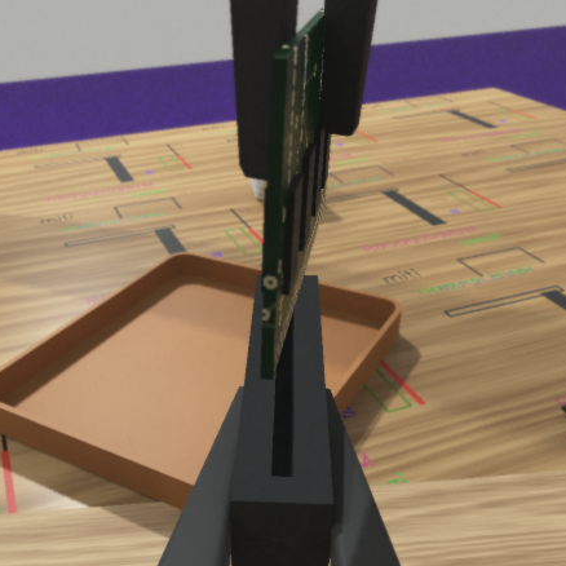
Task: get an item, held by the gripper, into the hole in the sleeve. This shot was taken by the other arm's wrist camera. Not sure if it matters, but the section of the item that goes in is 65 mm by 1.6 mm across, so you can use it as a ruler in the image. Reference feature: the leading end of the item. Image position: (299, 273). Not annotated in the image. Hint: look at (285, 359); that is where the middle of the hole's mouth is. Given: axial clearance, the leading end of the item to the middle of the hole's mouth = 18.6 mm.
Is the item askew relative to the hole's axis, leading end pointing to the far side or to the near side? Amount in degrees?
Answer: 1.8° to the far side
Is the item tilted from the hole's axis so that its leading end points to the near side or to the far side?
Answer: Far side
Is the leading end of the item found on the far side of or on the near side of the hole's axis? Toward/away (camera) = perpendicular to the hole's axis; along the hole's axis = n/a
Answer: Near side
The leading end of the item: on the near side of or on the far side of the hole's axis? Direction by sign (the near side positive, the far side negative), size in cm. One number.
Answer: 0.37
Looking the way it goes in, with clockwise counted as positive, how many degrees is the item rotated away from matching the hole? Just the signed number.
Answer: +7.7
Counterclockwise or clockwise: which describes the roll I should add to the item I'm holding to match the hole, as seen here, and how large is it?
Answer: Counterclockwise, 7.7°.
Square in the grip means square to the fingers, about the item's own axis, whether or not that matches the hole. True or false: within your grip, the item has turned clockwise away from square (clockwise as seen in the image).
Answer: False
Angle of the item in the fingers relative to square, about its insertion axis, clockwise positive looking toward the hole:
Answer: -17.2°
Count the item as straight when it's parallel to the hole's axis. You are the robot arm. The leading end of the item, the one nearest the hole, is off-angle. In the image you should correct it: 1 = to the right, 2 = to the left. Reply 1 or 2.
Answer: 1
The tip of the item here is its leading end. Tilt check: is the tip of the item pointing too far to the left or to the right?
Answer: left
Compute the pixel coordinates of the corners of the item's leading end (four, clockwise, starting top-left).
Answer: (315, 208), (323, 209), (274, 376), (261, 374)
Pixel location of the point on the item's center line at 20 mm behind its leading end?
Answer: (307, 152)
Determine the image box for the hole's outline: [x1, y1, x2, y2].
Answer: [271, 284, 294, 477]
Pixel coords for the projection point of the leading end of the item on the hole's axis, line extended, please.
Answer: (287, 264)
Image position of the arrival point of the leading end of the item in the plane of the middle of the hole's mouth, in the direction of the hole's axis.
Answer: (296, 369)
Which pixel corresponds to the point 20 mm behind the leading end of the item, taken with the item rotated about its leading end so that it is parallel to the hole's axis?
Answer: (304, 151)
